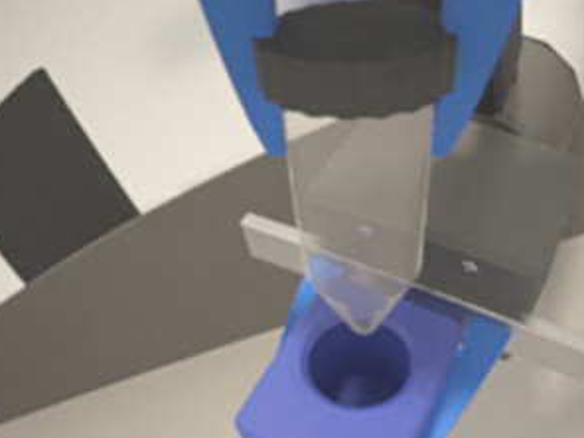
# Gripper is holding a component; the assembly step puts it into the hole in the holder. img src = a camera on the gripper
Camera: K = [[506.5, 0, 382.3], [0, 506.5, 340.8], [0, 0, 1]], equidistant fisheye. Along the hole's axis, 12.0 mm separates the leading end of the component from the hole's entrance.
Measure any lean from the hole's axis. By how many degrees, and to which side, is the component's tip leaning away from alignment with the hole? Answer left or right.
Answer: 2 degrees, right
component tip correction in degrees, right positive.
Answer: -2
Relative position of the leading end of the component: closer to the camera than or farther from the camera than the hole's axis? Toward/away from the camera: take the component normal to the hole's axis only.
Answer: farther
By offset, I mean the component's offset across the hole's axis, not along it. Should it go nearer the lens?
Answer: Yes
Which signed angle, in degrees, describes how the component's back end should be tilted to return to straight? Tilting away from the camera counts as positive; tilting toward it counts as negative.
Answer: -2°
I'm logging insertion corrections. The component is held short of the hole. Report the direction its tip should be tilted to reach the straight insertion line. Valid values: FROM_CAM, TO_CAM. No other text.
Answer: FROM_CAM
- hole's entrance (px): [359, 357]
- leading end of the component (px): [364, 324]
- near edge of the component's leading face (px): [364, 334]
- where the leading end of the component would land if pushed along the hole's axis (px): [363, 348]
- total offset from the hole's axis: 3 mm
